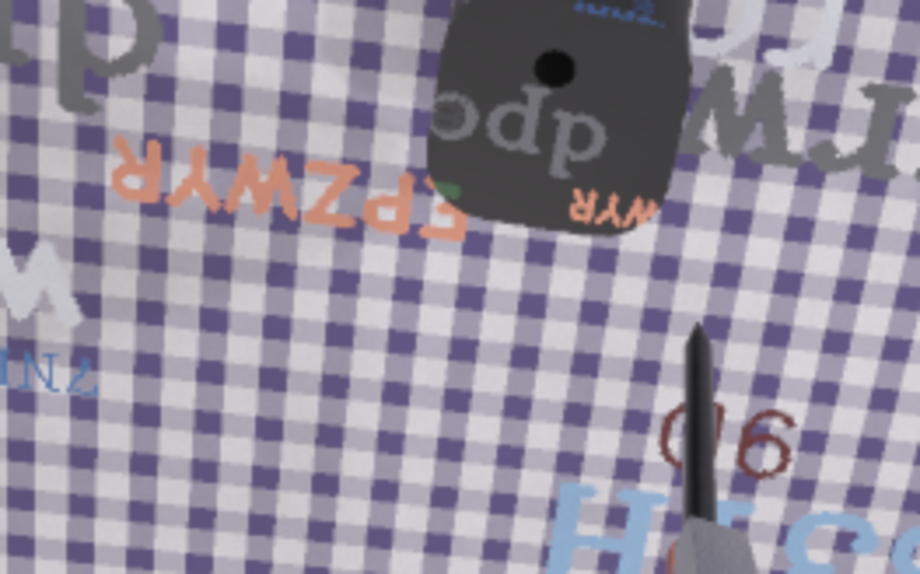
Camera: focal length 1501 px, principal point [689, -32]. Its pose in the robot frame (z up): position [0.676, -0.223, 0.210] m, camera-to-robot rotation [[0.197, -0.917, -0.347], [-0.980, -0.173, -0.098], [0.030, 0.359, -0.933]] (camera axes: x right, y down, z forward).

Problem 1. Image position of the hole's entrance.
[554, 69]

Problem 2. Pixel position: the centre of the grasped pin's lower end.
[698, 323]

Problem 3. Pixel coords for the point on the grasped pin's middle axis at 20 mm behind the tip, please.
[698, 422]

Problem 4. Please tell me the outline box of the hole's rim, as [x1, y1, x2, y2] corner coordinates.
[533, 49, 576, 88]

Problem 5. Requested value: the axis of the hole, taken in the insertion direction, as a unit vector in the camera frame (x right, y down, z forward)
[-0.03, -0.36, 0.93]

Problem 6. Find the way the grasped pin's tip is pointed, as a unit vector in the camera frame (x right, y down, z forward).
[0.00, -0.39, 0.92]

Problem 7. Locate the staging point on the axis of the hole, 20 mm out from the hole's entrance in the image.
[545, 142]

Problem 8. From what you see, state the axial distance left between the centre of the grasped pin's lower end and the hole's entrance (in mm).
4.1

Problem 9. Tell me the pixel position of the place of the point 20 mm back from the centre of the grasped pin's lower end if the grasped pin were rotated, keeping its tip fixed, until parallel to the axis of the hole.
[703, 419]

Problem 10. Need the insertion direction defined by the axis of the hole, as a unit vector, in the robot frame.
[0.00, 0.00, -1.00]

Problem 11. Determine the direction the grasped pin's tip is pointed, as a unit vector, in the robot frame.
[0.03, -0.02, -1.00]

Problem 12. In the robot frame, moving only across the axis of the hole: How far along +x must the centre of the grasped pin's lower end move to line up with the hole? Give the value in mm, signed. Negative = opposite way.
31.3

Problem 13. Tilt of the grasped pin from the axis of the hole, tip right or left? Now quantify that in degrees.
2° right

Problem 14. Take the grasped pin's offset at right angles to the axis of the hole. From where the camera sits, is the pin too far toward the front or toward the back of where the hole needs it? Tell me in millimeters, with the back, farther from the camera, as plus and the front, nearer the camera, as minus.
+35.0 mm

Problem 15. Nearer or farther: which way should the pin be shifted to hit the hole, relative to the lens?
Nearer

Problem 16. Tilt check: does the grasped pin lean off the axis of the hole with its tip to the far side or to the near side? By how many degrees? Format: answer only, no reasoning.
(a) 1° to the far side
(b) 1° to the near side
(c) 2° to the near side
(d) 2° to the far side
c

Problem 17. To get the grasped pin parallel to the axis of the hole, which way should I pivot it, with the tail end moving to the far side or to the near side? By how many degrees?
2° to the near side
